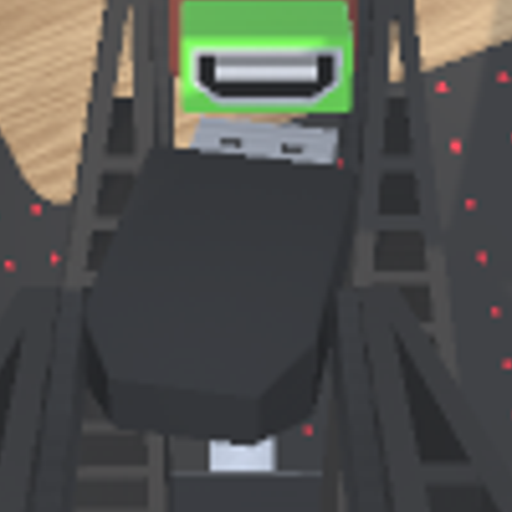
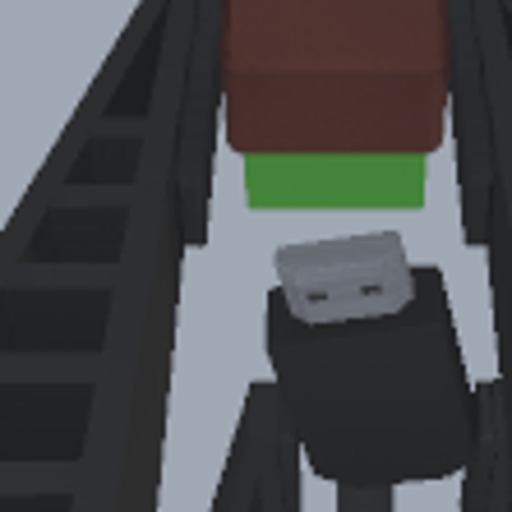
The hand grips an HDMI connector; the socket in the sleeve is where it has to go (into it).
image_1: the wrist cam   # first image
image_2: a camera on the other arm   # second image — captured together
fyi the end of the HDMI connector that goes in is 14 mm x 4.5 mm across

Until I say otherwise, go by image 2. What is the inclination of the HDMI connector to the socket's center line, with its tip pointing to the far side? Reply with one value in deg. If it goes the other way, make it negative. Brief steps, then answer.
Tip at (336, 252)
30 mm back along its center line: (387, 413)
If it were straight, that would be at (336, 391)
The difference has a component of 26.1 px to the near side
At about 7.33 px/mm, that's 26.1 / 7.33 = 3.6 mm
Its back end leans asin(3.6 / 30) = 7° that way, so its tip points to the far side
Answer: 7
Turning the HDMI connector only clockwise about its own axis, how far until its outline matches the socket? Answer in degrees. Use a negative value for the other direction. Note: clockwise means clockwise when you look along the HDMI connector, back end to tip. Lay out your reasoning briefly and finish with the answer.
Across its tip, its midline runs from (274, 260) to (398, 243)
Matched to the socket, that would run from (274, 260) to (398, 243)
So it's rolled about 0°
Answer: 0
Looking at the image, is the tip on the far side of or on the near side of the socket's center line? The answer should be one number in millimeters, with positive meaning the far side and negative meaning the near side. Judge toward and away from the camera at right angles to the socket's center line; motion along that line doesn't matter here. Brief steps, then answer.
Tip at (336, 252), socket at (335, 175)
Gap along the axis ≈ 11.5 mm
Pushed straight in, it lands at (336, 188)
Its miss has a component of 12.7 px to the near side
Scale that way ≈ 7.62 px/mm
Offset = 12.7 / 7.62 = 1.7 mm
Answer: -1.7
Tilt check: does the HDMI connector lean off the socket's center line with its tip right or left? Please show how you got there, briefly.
Tip at (336, 252)
30 mm back along its center line: (387, 413)
If it were straight, that would be at (336, 391)
The difference has a component of 50.2 px right
At about 8.08 px/mm, that's 50.2 / 8.08 = 6.2 mm
Its back end leans asin(6.2 / 30) = 12° that way, so its tip points left
Answer: left
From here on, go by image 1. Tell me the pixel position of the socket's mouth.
(266, 76)
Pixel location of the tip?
(268, 140)
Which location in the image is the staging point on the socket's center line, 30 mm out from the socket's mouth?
(276, 219)
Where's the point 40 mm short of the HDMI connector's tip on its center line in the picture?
(184, 408)
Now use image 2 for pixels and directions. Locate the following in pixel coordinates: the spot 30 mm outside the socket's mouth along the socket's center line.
(335, 330)
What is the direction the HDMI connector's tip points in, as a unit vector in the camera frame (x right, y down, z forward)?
[-0.20, -0.77, -0.61]
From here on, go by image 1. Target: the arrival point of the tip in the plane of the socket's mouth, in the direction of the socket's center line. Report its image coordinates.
(265, 90)
